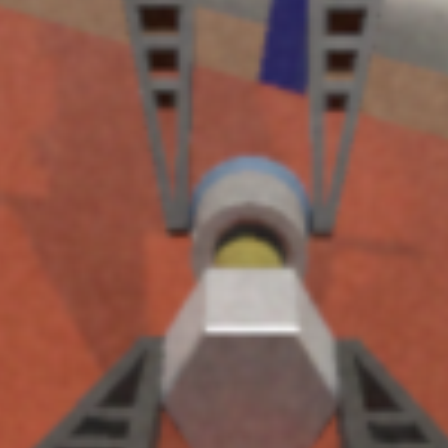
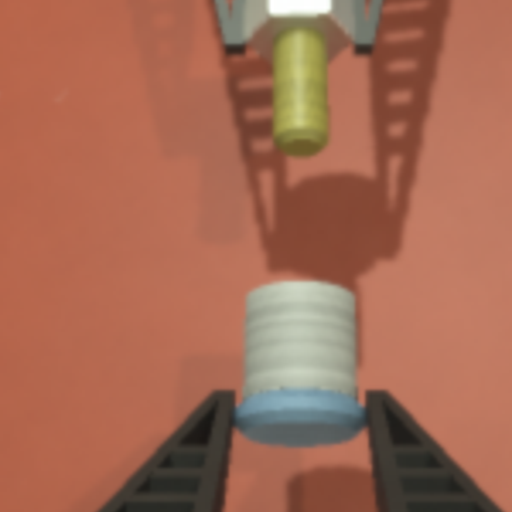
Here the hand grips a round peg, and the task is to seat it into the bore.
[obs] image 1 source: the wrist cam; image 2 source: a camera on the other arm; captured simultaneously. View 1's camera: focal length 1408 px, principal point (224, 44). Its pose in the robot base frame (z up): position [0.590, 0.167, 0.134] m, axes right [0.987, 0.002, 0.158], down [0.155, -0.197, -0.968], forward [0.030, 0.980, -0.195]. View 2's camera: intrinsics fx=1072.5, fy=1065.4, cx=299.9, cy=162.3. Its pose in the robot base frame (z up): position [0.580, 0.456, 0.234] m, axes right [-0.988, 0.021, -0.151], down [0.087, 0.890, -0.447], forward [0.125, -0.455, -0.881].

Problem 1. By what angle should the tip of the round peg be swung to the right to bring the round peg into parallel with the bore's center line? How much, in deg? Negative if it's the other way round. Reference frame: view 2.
-1

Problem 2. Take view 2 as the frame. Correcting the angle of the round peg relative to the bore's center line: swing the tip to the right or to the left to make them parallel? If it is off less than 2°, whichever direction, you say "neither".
neither

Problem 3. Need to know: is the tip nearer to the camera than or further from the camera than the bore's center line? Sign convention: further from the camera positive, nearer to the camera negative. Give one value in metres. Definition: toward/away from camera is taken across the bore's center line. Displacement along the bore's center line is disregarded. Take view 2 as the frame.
-0.0079

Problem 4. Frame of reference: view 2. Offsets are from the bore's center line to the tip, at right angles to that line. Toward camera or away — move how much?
7.9 mm away from the camera.

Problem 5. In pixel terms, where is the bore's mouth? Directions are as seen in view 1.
(249, 258)

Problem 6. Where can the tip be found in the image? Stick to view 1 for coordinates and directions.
(247, 269)

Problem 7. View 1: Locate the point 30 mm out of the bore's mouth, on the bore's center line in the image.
(248, 329)

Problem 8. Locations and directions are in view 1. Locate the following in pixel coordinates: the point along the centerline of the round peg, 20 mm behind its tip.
(248, 324)

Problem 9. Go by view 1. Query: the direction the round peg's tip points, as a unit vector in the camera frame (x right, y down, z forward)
[0.01, -0.21, 0.98]

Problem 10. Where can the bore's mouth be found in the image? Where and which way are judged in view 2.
(300, 300)

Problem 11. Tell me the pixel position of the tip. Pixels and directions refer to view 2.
(301, 148)

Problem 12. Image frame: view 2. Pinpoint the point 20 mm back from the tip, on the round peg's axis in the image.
(300, 57)

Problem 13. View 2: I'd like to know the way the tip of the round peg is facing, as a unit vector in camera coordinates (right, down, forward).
[0.02, 0.89, -0.46]

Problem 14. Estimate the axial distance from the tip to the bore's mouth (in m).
0.0266

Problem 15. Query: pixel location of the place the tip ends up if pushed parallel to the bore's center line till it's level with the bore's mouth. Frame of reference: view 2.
(301, 284)

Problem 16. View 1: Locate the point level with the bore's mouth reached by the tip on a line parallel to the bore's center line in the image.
(248, 213)
